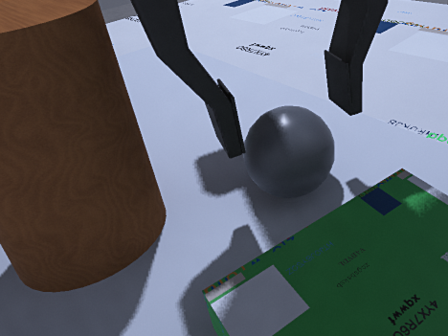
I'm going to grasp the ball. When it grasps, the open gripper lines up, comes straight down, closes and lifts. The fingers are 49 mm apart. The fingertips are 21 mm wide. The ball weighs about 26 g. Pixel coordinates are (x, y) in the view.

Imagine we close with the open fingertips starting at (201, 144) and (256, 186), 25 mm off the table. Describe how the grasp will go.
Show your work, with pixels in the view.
Way in: clear.
The fingers overlap it by 10 mm from their tips.
They only catch its edge, so the first finger pushes it aside.
Answer: A finger catches its edge, and pushes it aside.
